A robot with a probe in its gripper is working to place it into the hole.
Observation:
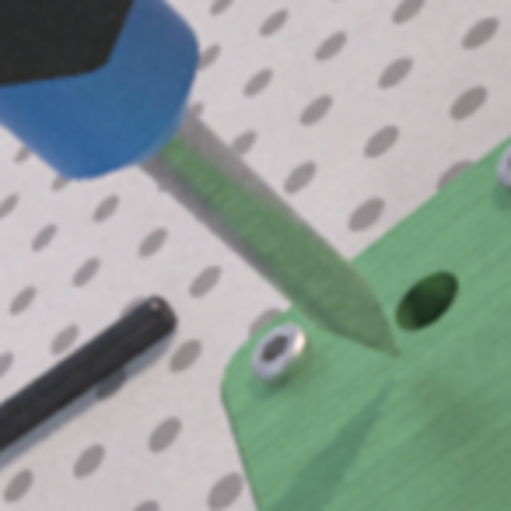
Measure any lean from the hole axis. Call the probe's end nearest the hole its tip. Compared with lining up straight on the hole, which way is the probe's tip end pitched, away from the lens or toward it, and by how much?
Away from the lens, 9°
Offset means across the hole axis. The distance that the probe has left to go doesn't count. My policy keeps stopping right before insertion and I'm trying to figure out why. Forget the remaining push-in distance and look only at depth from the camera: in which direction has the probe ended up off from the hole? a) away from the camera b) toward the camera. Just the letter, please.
b
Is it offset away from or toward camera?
Toward
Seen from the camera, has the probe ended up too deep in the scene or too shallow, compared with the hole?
Too shallow
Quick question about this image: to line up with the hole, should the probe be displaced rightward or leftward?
It should be displaced rightward.
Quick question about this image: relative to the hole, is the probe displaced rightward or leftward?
It's displaced leftward.
